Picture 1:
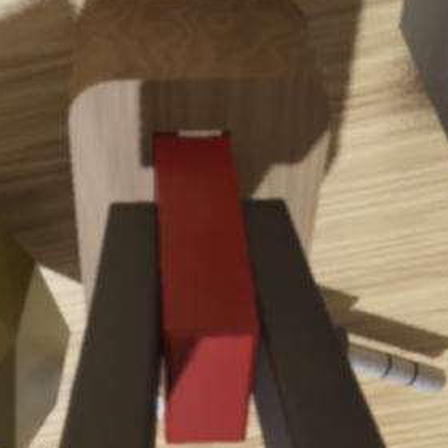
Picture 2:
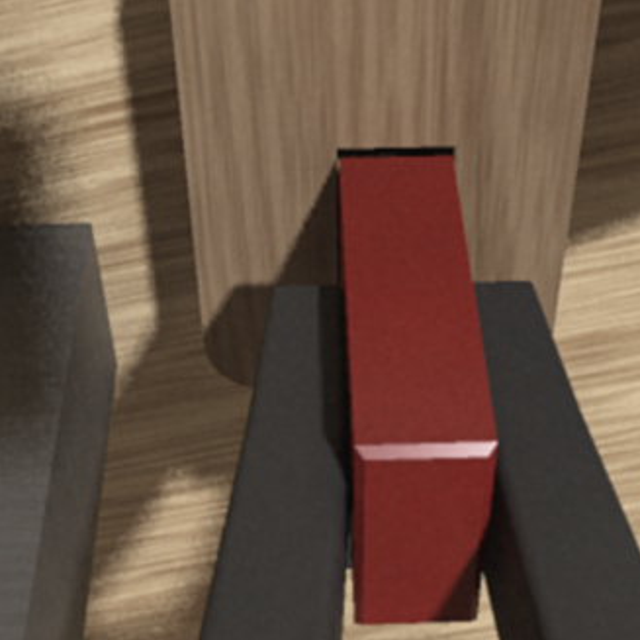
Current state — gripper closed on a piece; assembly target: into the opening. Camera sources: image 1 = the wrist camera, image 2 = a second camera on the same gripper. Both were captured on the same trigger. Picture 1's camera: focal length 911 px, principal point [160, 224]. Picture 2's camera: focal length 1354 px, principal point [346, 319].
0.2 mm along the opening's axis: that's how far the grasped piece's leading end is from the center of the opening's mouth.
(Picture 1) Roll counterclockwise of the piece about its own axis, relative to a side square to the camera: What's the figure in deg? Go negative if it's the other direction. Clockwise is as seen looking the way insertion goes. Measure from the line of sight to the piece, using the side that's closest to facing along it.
-5
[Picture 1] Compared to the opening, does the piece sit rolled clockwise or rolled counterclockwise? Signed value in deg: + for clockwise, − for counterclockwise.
0
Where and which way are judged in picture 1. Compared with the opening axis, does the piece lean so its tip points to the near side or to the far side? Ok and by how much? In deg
0°
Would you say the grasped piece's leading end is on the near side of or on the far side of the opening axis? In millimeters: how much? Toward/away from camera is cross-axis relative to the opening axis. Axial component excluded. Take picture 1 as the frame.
0.3 mm to the near side
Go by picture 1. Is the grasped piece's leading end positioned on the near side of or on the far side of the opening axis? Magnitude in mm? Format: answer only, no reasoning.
0.3 mm to the near side
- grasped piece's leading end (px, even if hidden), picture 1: [190, 192]
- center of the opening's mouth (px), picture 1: [190, 192]
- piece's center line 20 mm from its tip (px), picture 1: [198, 281]
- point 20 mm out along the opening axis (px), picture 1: [198, 281]
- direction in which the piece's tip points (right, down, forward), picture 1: [-0.04, -0.68, 0.73]
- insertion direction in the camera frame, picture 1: [-0.04, -0.68, 0.73]
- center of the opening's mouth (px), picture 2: [393, 243]
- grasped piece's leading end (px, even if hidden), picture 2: [393, 245]
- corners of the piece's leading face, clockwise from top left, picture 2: [347, 160], [444, 158], [434, 322], [347, 324]
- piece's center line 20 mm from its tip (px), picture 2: [405, 377]
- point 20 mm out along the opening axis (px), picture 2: [405, 374]
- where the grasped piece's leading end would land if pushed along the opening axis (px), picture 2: [393, 244]
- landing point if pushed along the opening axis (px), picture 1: [190, 191]
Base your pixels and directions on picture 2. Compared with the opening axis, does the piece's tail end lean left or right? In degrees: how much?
0°
